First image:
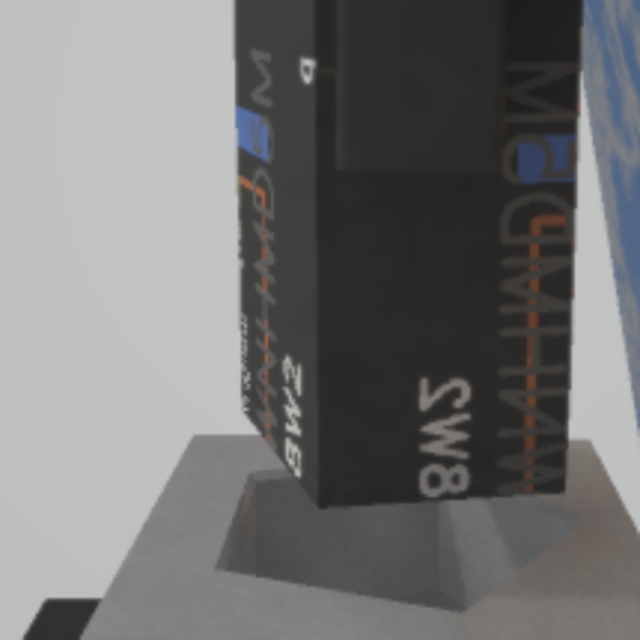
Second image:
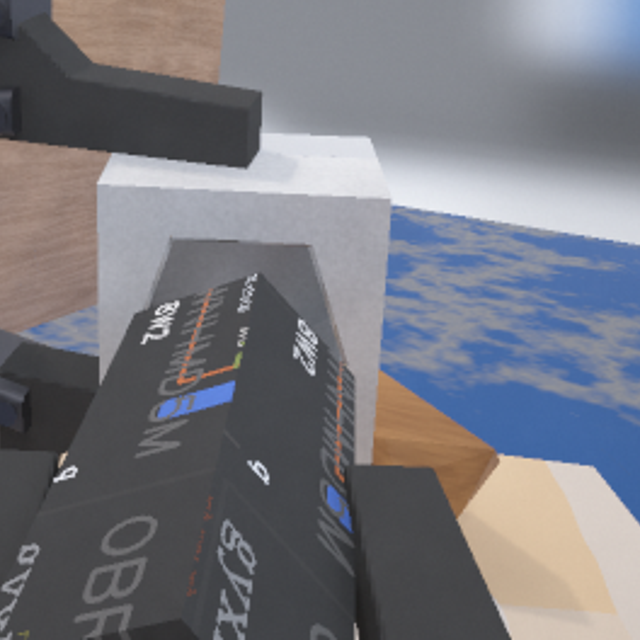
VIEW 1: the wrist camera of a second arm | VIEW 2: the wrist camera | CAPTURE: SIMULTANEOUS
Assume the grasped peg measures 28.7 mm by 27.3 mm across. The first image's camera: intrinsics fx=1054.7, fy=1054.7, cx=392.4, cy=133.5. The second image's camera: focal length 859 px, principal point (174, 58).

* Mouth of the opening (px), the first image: (390, 517)
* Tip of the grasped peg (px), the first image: (417, 425)
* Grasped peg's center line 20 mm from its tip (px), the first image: (419, 188)
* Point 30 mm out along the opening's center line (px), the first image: (395, 155)
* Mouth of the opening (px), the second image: (237, 328)
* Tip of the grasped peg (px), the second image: (235, 376)
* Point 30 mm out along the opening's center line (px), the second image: (229, 487)
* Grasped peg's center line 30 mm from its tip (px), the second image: (192, 559)
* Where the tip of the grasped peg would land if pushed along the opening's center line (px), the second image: (237, 342)
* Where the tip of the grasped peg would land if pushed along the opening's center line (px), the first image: (416, 517)
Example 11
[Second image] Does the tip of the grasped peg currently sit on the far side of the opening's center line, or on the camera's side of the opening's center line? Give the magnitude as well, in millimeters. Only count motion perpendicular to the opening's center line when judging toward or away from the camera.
Far side, 2.1 mm
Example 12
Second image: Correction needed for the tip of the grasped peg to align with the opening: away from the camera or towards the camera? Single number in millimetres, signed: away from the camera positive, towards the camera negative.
-2.1
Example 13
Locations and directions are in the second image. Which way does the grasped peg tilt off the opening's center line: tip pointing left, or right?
Right
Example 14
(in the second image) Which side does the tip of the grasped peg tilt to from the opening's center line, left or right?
Right
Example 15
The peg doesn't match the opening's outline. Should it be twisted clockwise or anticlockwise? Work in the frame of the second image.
clockwise
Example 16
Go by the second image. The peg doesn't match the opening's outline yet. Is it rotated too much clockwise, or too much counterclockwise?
It's rotated too much counterclockwise.
